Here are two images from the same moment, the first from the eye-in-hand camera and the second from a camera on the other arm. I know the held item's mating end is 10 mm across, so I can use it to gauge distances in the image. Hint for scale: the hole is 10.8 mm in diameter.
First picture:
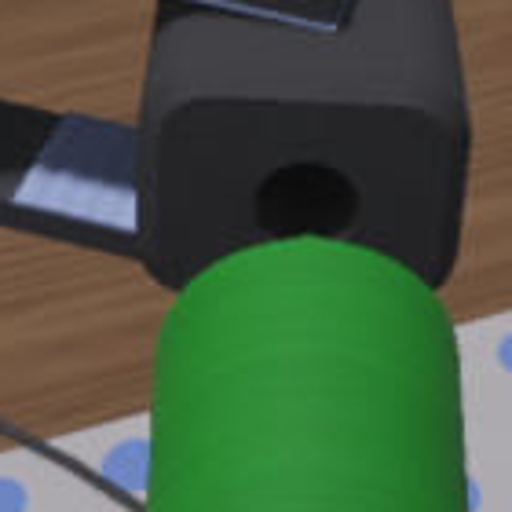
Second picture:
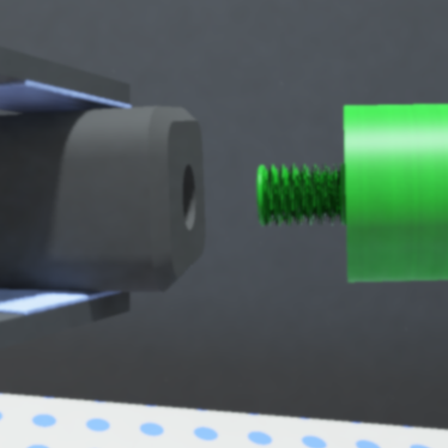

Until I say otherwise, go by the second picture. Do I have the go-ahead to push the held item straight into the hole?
Yes. It's lined up and straight, so push it straight in.

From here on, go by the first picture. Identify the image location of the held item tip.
(307,276)

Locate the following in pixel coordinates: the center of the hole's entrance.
(306,208)

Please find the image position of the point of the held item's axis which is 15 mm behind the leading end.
(307,381)

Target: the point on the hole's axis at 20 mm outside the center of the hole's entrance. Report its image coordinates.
(306,334)

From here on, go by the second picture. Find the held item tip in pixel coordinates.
(260,195)

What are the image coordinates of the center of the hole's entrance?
(189,196)

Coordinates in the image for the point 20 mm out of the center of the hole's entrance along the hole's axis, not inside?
(316,194)

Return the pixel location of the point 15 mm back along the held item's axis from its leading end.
(360,193)

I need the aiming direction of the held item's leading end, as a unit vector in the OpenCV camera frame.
[-0.95, 0.02, 0.31]

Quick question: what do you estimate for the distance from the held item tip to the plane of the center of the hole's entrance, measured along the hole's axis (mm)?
11

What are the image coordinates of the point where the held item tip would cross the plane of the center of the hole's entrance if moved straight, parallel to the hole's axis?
(189,197)

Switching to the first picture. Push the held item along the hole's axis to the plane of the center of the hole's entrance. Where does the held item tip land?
(307,208)

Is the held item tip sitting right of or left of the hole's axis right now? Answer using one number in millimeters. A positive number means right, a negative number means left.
0
